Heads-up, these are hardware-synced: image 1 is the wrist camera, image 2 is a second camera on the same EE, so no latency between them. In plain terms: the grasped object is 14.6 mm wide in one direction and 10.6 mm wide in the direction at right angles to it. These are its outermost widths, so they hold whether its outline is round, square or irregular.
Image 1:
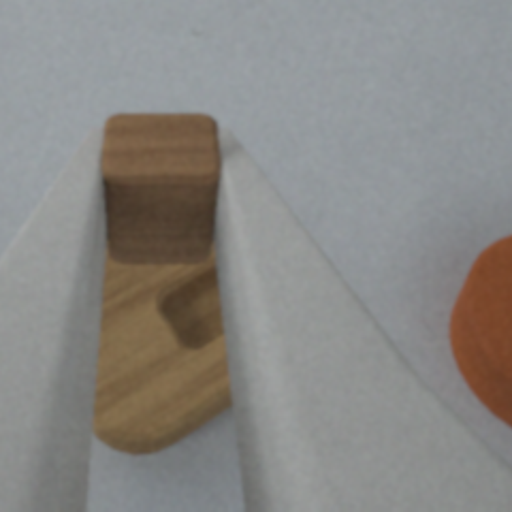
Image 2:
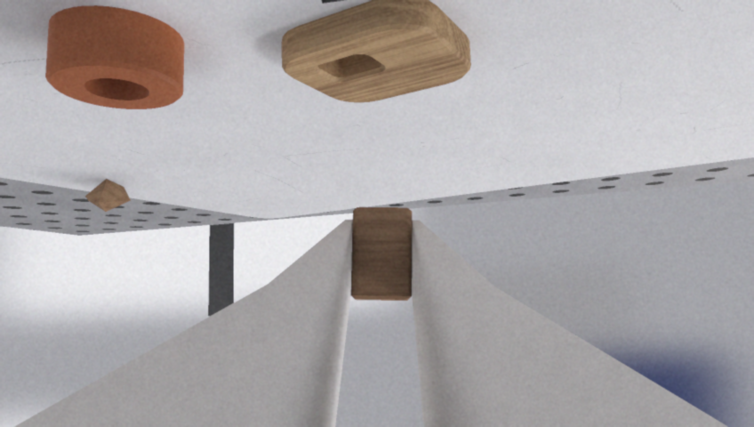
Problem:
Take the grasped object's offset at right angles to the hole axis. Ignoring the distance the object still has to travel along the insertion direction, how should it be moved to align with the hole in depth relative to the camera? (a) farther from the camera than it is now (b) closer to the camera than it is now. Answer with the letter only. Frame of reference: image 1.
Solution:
a
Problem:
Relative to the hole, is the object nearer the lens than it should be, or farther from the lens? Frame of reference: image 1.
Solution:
Nearer
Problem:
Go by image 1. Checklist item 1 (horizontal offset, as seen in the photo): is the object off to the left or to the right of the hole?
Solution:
Left
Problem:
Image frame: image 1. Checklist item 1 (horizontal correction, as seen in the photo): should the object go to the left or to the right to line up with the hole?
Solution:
Right
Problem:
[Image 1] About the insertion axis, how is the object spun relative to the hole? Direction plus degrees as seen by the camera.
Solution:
CW 31°
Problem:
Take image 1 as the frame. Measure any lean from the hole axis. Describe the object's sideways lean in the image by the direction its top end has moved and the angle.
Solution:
Right, 3°
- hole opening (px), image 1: [208, 302]
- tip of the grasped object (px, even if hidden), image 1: [159, 232]
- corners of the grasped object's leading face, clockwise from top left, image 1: [115, 204], [203, 204], [206, 261], [113, 261]
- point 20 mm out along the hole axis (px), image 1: [209, 248]
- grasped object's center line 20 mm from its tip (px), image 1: [161, 154]
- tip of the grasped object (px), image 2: [382, 210]
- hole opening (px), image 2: [349, 68]
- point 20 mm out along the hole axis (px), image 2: [351, 137]
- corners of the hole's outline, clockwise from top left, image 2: [313, 68], [362, 53], [385, 69], [338, 82]
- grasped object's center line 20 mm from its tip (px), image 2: [381, 290]
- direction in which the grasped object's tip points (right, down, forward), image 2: [0.01, -0.98, 0.18]
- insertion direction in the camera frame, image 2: [-0.03, -0.99, 0.15]
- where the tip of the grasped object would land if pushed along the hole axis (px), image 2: [377, 53]
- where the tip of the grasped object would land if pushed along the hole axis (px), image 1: [168, 353]
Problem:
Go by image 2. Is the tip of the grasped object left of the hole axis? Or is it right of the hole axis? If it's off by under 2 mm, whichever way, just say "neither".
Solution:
right
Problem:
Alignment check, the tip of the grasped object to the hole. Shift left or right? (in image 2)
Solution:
left
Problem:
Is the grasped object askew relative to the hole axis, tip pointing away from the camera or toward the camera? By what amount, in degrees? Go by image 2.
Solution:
away, 2°
